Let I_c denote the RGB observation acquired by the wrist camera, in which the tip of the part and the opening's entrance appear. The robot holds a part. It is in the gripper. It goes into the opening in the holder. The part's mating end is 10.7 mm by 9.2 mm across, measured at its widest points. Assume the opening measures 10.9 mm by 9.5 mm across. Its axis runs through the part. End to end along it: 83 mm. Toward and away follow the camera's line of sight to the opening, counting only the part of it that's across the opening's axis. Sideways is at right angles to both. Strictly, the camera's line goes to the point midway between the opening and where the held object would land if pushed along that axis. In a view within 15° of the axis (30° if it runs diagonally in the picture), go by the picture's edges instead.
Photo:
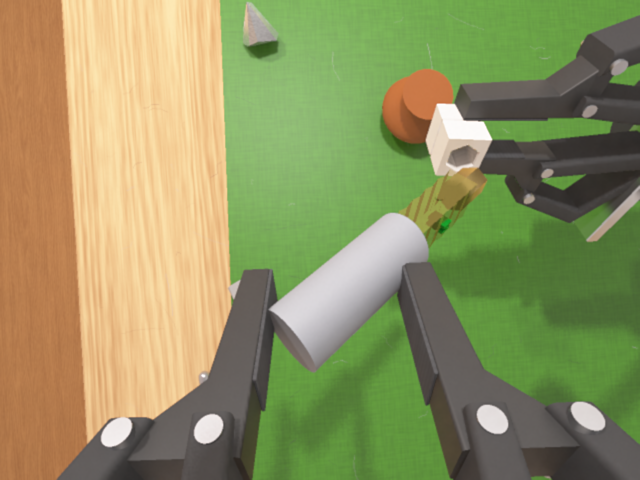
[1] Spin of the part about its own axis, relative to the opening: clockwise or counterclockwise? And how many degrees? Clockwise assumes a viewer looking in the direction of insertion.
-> counterclockwise, 2 degrees
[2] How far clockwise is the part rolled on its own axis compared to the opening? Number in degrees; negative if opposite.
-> -2
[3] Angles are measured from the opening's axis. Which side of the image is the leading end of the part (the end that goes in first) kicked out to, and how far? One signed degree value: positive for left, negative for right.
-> -38°
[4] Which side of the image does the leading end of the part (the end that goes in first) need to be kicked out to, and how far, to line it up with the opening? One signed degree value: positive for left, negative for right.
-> 38°
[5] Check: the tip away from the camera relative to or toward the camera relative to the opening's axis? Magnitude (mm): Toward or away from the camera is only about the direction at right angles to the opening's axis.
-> away, 1.5 mm
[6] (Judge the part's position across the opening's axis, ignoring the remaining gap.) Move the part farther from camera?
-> No
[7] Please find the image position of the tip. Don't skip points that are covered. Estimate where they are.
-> (473, 178)
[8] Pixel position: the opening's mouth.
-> (462, 158)
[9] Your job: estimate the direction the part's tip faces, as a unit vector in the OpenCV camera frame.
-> [0.72, -0.55, 0.41]
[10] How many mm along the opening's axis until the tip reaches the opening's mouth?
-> 10.2 mm
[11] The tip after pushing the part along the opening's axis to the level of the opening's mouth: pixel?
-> (466, 160)
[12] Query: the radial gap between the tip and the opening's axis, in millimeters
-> 1.8 mm
